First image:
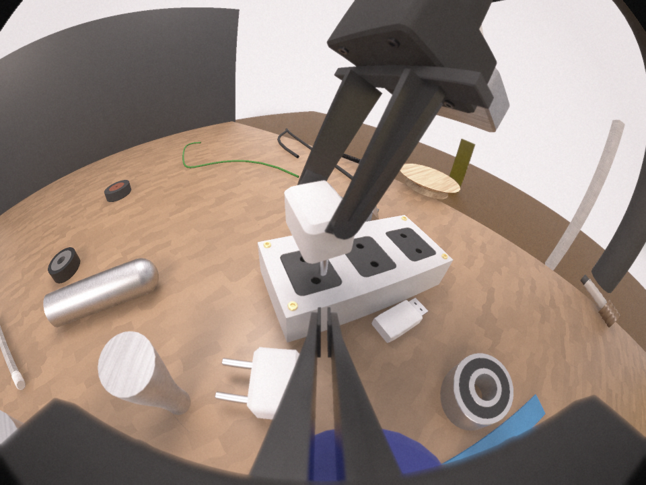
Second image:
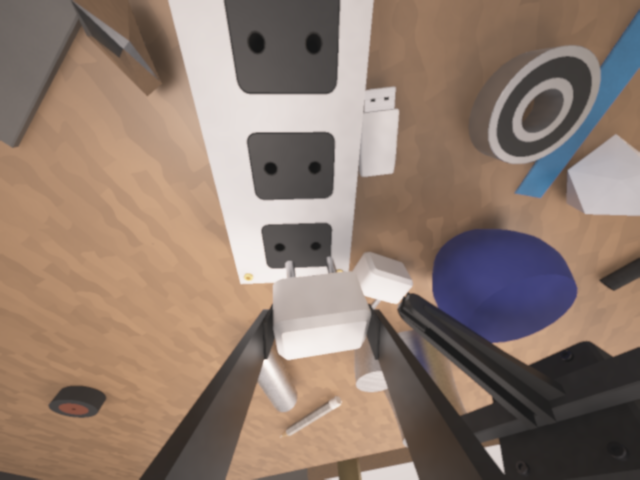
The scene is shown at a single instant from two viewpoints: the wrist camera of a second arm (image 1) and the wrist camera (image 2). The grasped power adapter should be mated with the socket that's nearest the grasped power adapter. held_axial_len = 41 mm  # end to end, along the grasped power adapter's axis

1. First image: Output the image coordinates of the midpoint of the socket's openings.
(309, 269)
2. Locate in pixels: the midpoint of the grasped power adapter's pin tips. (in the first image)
(315, 260)
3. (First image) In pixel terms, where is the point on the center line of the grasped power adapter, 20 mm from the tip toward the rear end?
(317, 234)
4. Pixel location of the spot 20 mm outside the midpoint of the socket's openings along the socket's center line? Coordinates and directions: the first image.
(312, 243)
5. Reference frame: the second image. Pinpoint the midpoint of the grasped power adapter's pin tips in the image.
(309, 261)
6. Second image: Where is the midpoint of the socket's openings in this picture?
(297, 247)
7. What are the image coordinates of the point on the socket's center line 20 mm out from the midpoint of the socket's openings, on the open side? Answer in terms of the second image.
(297, 272)
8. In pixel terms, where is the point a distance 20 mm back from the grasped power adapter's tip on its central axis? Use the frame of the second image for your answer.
(315, 294)
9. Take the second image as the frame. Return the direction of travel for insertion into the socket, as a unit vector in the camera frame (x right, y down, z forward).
[-0.07, -0.55, 0.83]
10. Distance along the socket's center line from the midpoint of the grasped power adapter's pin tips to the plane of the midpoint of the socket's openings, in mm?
12.8 mm
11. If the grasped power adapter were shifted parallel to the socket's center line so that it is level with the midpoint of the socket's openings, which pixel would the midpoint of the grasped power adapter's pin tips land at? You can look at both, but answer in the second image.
(308, 246)
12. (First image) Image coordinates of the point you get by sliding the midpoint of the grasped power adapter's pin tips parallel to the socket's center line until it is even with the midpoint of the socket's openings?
(314, 275)
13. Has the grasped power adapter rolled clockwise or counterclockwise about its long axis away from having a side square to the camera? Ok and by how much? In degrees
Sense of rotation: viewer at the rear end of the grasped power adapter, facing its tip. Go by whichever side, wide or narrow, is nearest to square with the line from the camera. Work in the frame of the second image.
7 degrees clockwise
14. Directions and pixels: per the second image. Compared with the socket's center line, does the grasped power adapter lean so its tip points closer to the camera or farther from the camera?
closer
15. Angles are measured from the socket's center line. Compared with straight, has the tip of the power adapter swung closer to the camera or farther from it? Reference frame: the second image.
closer
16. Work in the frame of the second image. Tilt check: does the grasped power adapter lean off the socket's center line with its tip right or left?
left
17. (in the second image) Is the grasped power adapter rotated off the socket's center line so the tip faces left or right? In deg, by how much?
6 degrees left
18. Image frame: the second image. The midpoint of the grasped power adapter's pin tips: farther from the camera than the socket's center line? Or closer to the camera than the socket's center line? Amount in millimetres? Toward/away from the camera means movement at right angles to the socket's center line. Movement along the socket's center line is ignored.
0.5 mm closer
